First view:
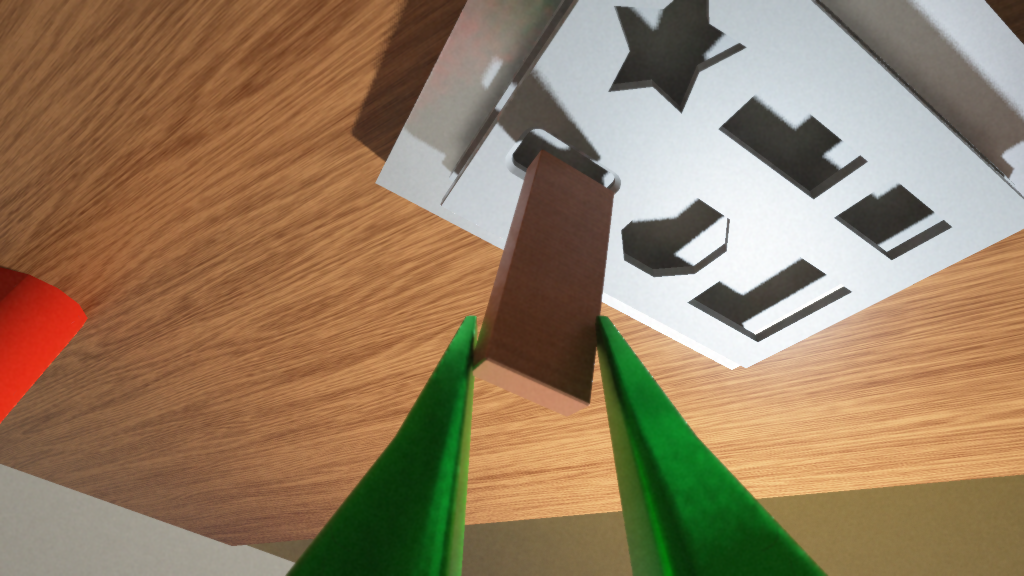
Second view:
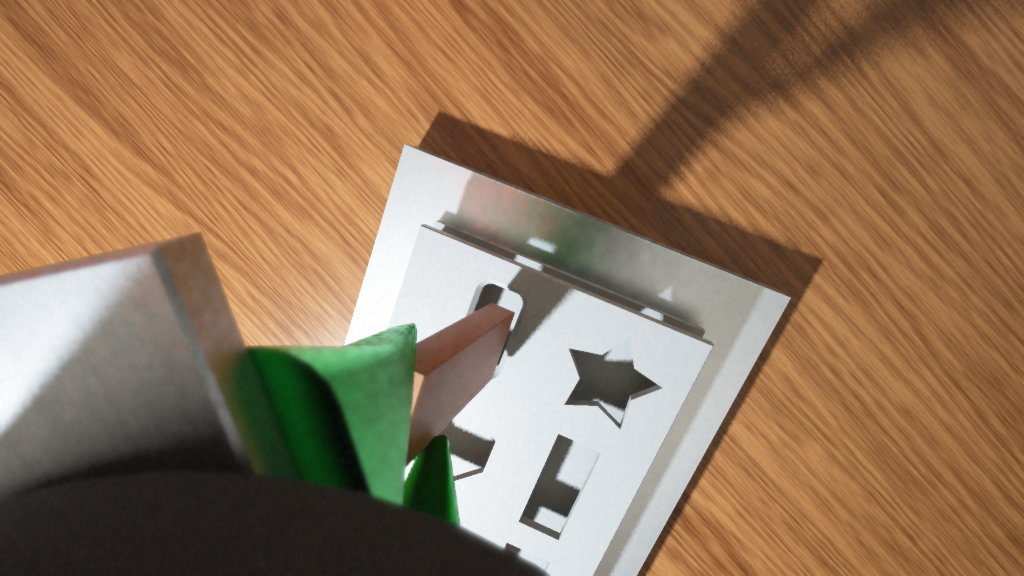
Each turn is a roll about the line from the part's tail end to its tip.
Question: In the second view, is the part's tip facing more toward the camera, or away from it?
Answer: Away

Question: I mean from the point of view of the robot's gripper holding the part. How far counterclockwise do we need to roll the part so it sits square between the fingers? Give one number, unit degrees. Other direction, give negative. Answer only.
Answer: 29

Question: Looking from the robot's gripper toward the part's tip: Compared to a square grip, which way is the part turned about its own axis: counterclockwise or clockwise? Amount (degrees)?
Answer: Clockwise, 29 degrees
